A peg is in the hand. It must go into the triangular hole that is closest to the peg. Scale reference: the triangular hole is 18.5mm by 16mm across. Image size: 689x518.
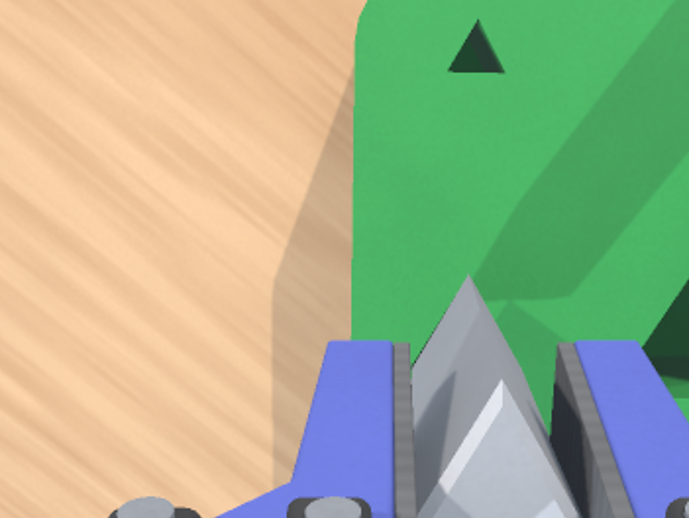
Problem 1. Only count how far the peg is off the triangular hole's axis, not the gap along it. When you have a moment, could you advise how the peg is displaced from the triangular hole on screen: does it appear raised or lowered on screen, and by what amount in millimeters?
Raised, 2 mm
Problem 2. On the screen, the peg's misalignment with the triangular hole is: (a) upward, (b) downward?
(a) upward
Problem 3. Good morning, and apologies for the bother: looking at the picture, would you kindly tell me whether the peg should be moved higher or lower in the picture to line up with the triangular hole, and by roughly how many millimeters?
Lower, by 2 mm
